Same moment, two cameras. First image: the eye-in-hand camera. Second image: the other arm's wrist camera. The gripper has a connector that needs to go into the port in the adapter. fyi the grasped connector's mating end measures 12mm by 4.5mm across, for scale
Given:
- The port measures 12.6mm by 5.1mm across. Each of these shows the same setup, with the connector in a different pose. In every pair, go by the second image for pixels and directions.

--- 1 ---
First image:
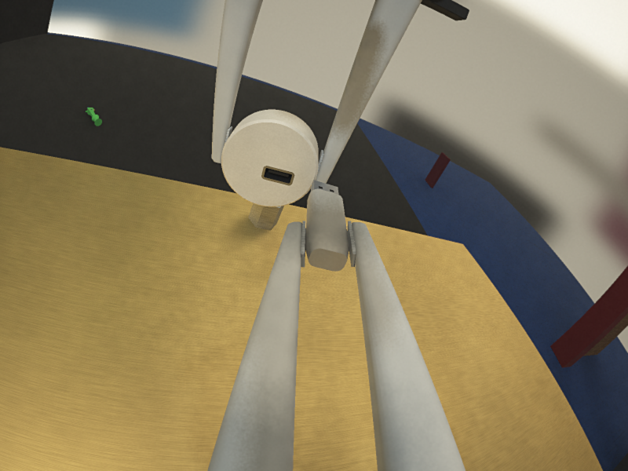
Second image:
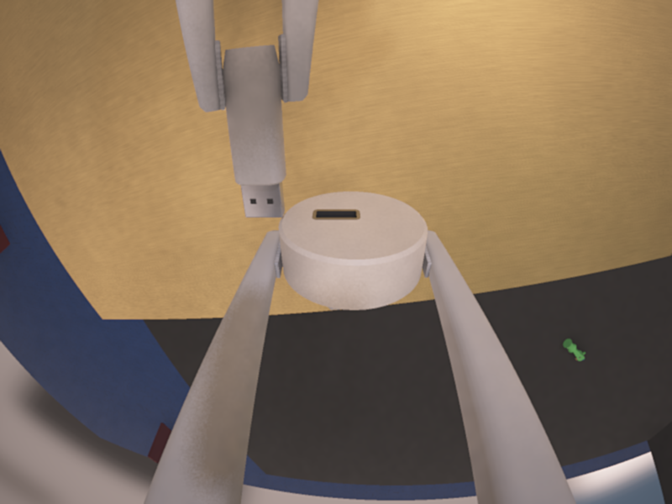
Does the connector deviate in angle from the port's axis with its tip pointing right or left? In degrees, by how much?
0 degrees
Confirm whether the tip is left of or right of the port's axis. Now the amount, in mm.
22.2 mm left
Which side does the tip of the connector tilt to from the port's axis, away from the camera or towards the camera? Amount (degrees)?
2 degrees away
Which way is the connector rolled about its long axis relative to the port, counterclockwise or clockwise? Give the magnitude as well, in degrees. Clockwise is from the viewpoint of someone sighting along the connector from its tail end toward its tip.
1 degree clockwise
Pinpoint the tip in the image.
[265, 214]
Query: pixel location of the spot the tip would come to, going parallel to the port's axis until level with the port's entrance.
[265, 215]

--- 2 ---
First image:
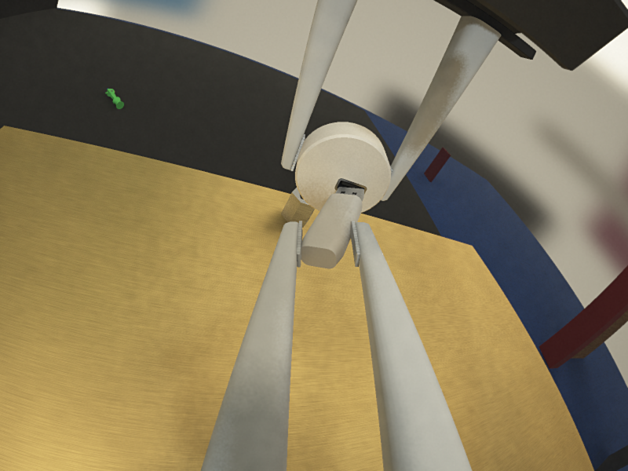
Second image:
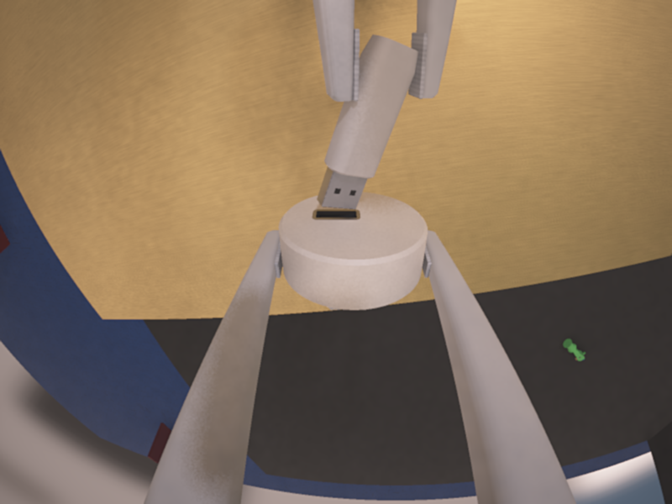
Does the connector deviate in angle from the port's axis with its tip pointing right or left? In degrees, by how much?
18 degrees left
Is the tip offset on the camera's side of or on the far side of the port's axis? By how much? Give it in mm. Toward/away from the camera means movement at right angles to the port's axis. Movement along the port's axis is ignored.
0.3 mm to the camera's side
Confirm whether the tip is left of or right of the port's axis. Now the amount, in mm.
0.0 mm
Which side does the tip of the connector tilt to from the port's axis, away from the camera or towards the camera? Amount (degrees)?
1 degree away
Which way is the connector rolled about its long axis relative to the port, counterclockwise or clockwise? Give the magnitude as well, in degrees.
25 degrees counterclockwise
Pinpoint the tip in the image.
[336, 204]
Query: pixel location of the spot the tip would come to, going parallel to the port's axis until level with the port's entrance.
[336, 214]
